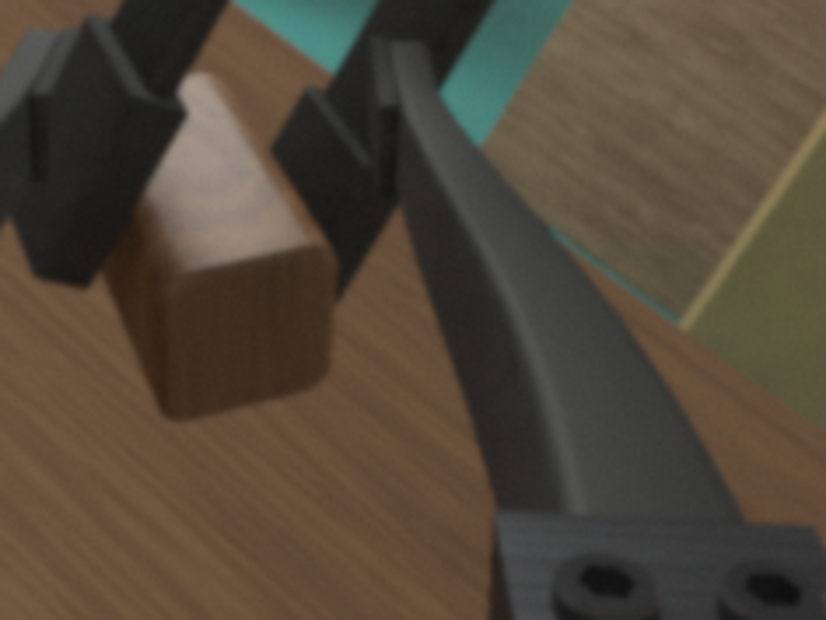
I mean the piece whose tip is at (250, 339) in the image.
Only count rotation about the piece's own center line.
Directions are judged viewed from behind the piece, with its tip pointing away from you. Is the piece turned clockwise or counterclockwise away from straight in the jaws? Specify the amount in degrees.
clockwise, 30°
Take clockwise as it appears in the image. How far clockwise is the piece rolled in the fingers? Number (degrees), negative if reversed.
-30
